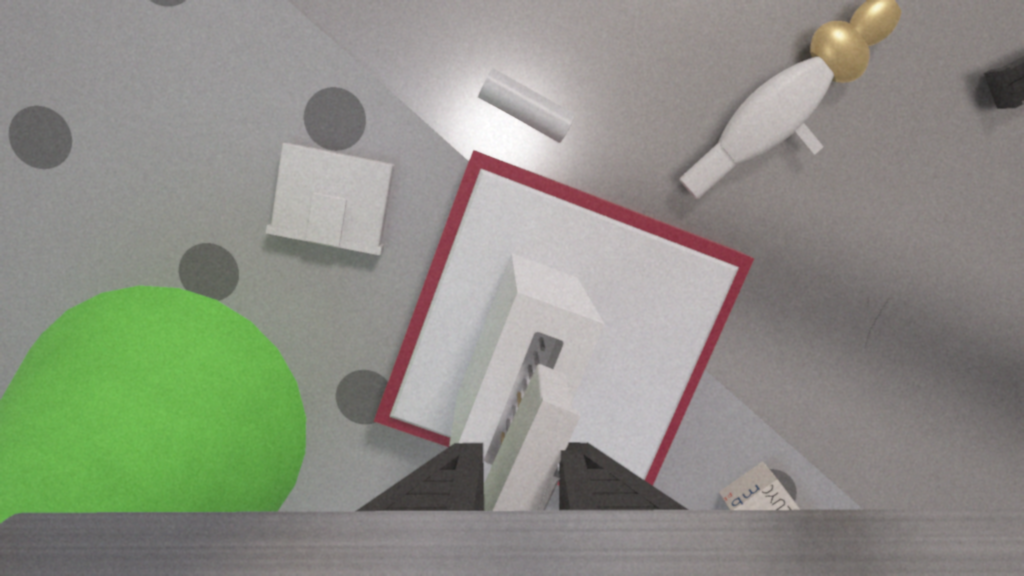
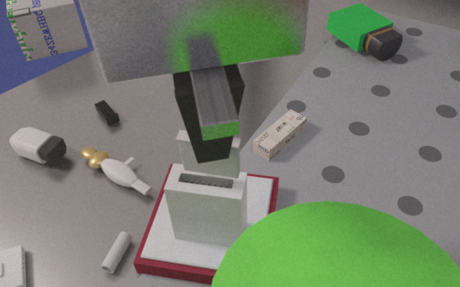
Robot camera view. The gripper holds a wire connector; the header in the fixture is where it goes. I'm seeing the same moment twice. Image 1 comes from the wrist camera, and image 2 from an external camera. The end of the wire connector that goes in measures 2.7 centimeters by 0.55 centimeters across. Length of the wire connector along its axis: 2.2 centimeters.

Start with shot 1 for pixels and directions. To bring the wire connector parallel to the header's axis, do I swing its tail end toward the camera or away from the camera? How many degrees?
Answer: 1° away
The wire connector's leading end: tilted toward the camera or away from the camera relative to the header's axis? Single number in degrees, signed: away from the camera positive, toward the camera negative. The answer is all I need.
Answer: 1
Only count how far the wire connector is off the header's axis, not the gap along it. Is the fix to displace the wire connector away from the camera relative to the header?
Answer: No
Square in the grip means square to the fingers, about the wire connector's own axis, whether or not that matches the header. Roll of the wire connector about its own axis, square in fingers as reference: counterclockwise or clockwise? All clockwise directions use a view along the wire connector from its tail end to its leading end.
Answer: Clockwise
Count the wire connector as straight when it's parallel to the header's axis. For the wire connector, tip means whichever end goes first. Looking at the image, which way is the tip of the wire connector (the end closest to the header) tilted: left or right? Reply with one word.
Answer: right
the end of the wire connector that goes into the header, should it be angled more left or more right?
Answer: left
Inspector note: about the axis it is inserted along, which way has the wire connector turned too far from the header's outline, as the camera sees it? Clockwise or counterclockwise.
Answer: clockwise
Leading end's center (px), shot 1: [521, 436]
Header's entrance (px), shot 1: [523, 402]
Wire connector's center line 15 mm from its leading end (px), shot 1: [522, 471]
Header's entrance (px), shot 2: [205, 180]
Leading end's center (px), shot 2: [212, 170]
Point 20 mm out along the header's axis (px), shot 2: [202, 153]
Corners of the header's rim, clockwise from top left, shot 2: [180, 172], [234, 179], [231, 188], [177, 181]
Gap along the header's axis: 7.8 mm
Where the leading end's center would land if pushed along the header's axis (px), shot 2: [213, 180]
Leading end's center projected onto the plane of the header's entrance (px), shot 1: [520, 420]
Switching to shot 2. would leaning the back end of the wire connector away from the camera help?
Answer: yes
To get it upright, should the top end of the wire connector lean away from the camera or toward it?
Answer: away
